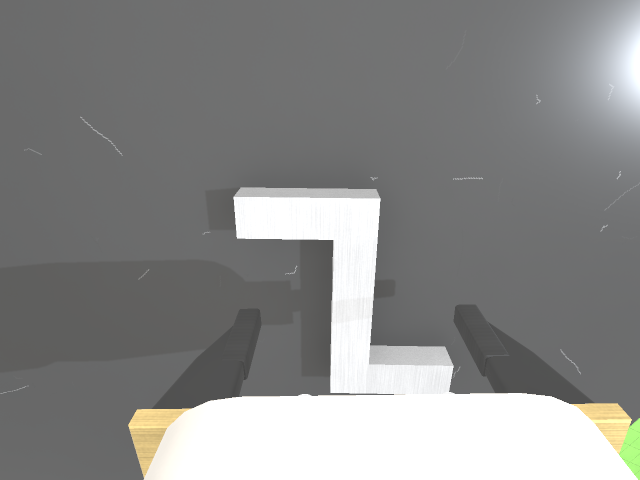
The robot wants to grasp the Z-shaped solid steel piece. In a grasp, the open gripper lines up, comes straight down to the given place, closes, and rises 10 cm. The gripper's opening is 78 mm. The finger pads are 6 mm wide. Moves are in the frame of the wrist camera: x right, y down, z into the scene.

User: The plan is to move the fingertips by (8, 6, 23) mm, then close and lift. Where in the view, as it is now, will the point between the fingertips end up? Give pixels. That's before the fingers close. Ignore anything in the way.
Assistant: (368, 317)

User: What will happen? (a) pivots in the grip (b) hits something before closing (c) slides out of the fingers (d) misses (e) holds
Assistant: e
